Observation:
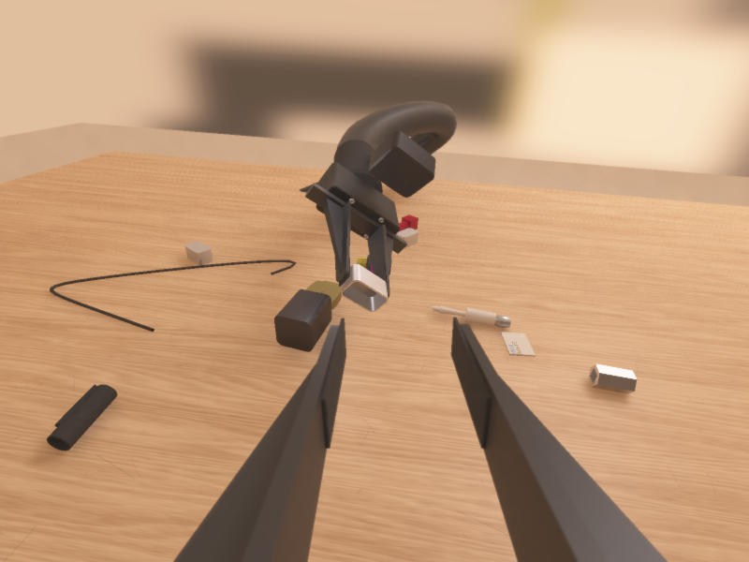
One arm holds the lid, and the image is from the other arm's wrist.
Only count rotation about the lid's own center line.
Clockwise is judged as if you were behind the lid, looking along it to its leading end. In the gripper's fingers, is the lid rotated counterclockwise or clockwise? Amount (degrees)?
4.1 degrees counterclockwise
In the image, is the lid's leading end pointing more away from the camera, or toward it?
Toward
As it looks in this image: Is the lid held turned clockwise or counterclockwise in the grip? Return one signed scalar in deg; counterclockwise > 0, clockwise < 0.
-4.1
